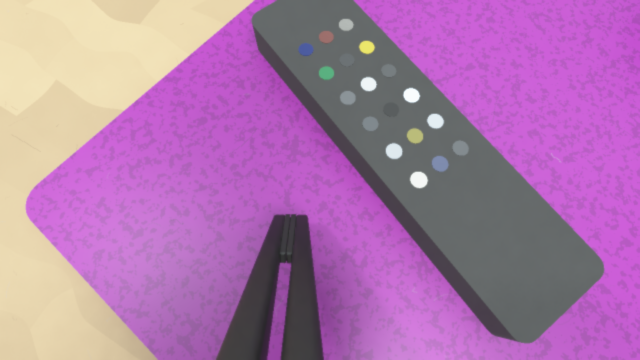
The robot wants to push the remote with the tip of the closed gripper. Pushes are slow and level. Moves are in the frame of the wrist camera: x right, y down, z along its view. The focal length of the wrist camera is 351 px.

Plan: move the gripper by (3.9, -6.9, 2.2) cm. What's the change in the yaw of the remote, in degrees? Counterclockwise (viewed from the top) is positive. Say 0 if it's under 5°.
-24

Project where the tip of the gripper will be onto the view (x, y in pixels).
(376, 70)
